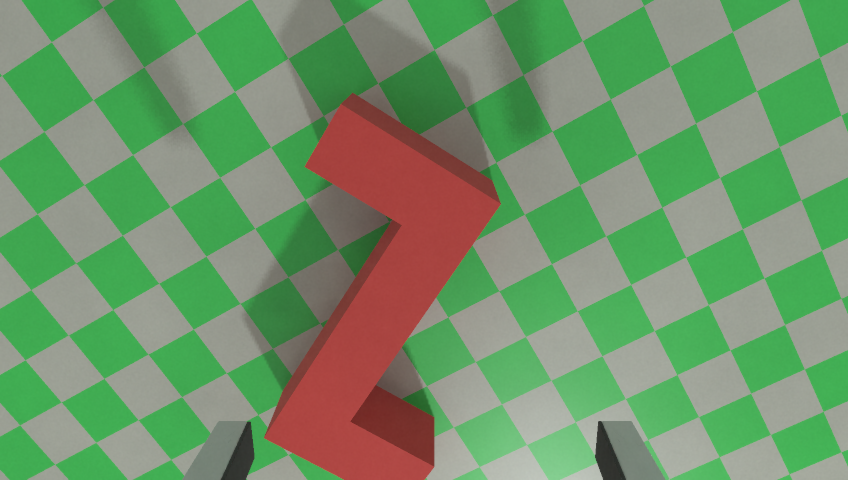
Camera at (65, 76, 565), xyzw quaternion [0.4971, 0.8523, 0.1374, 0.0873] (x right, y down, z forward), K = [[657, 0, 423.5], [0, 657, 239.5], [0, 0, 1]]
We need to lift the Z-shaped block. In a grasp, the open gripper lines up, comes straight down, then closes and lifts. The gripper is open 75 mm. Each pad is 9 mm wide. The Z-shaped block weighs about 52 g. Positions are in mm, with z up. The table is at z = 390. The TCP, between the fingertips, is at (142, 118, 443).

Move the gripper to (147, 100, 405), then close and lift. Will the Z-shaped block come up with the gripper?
Yes

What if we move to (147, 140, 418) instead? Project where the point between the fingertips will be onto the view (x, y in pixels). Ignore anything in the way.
(489, 432)

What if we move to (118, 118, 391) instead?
(467, 265)
